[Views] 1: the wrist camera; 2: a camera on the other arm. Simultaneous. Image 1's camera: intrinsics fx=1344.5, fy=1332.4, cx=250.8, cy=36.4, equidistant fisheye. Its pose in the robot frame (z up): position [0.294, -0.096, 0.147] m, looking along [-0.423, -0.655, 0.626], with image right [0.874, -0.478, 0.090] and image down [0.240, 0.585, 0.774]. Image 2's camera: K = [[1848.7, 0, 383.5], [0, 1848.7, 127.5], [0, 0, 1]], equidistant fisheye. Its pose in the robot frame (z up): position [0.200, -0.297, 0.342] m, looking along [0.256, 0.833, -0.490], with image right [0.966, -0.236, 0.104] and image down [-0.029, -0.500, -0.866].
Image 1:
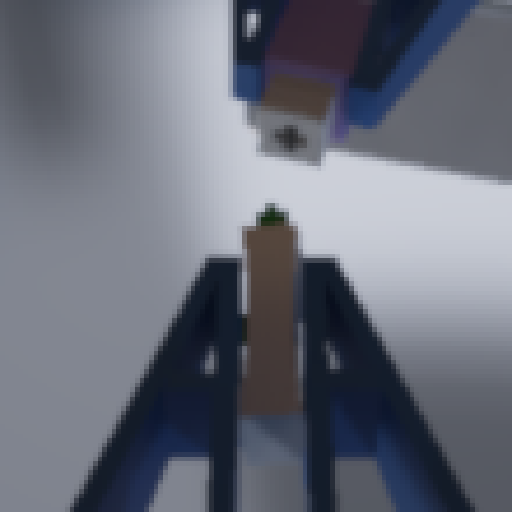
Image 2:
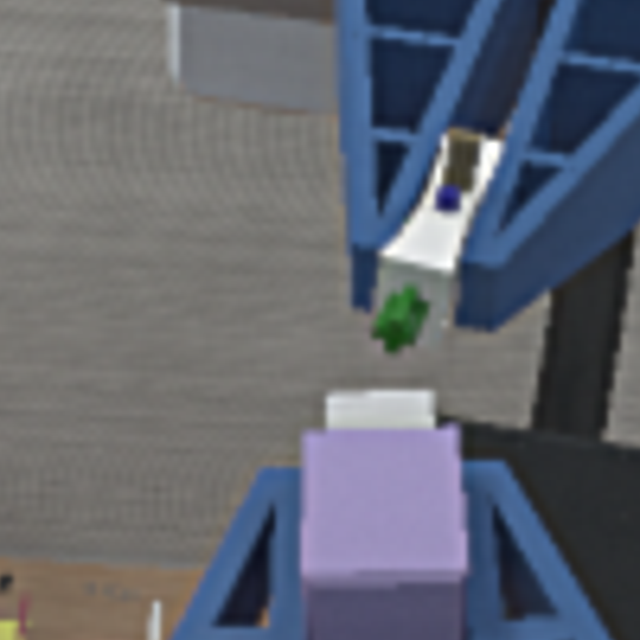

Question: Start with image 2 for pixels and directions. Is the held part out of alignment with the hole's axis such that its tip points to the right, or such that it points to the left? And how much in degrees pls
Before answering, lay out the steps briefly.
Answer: Tip at (393, 337)
30 mm back along its center line: (469, 178)
If it were straight, that would be at (386, 169)
The difference has a component of 82.1 px to the right
At about 10.47 px/mm, that's 82.1 / 10.47 = 7.8 mm
Its tail end leans asin(7.8 / 30) = 15° that way, so its tip points to the left
Final answer: left, 15°
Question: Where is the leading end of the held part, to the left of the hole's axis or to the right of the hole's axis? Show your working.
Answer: Tip at (393, 337), hole at (381, 431)
Gap along the axis ≈ 11.6 mm
Pushed straight in, it lands at (396, 418)
Its miss has a component of 15.6 px to the right
Scale that way ≈ 13.15 px/mm
Offset = 15.6 / 13.15 = 1.2 mm
Final answer: right
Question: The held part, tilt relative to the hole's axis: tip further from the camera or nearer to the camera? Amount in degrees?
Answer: nearer, 1°
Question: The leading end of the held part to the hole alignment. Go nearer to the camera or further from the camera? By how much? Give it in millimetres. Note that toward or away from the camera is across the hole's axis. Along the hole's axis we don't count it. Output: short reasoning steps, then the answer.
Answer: Tip at (393, 337), hole at (381, 431)
Gap along the axis ≈ 11.6 mm
Pushed straight in, it lands at (396, 418)
Its miss has a component of 11.9 px nearer to the camera
Scale that way ≈ 10.74 px/mm
Offset = 11.9 / 10.74 = 1.1 mm
Final answer: further, 1.1 mm
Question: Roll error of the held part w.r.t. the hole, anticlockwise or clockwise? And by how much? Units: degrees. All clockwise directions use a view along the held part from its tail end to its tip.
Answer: Can't tell exactly from this view: somewhere between 24° clockwise and 16° anticlockwise. I'd look again from closer, or from another side.
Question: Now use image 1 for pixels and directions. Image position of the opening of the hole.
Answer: (289, 138)
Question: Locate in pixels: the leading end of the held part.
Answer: (272, 214)
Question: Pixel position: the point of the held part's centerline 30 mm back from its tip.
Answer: (273, 430)
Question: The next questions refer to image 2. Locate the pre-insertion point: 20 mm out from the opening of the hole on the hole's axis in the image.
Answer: (377, 296)
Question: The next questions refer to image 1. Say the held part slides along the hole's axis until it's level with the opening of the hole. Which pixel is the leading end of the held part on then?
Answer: (298, 147)
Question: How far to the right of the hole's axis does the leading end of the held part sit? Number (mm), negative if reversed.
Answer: 1.4
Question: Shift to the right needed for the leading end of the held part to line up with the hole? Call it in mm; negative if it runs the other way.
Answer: -1.4
